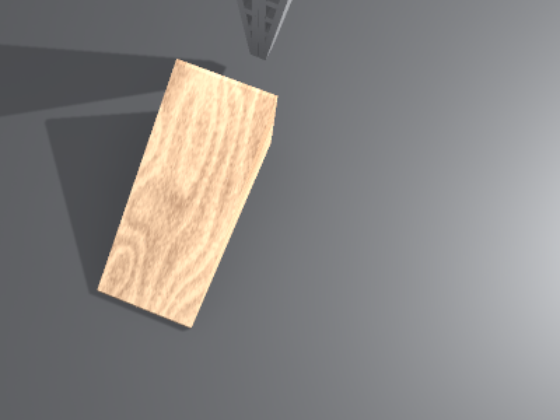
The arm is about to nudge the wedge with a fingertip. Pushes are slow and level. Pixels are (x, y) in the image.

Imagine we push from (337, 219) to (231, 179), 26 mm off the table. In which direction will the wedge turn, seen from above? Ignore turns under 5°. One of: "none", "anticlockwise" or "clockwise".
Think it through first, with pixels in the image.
In the image, it goes mostly left.
The center of mass is at (197, 175). Projected to the push's height, it's at (196, 166).
The push's line passes through the center of mass.
Pushing left, through the center of mass, slides it with almost no turn.
Answer: none
